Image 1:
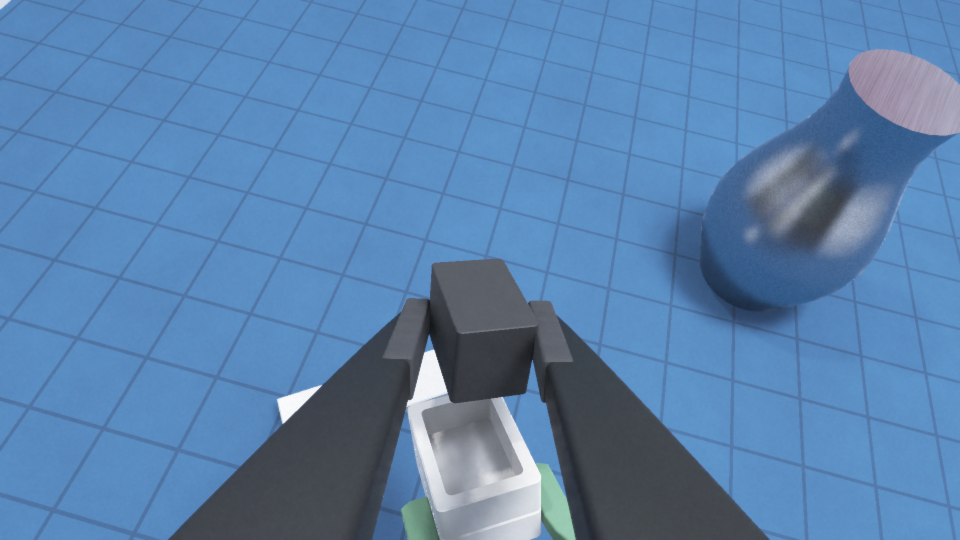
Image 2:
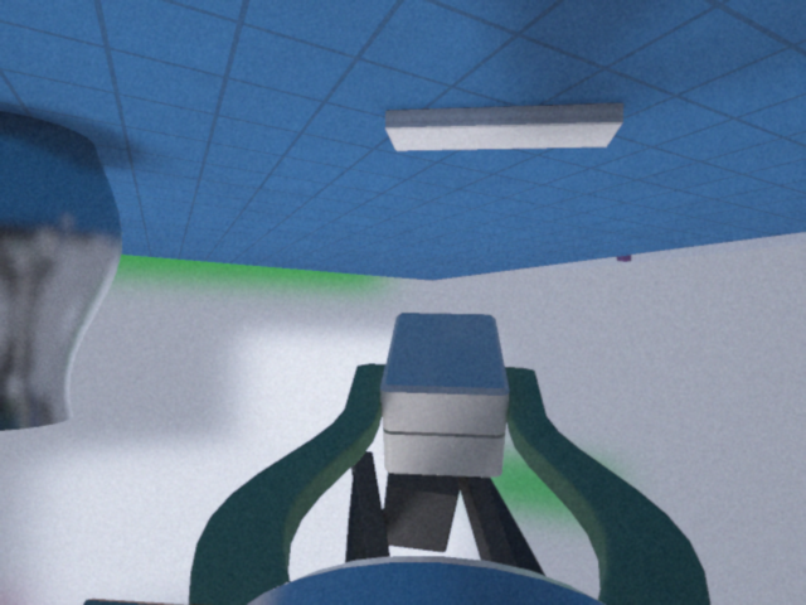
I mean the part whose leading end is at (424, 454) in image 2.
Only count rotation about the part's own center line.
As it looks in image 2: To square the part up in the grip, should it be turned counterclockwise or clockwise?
Counterclockwise

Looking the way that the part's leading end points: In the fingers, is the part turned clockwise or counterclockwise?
Counterclockwise

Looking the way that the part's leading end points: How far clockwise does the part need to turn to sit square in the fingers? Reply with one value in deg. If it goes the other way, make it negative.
16

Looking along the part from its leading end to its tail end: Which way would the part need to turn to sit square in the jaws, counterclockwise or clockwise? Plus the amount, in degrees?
Counterclockwise, 16°
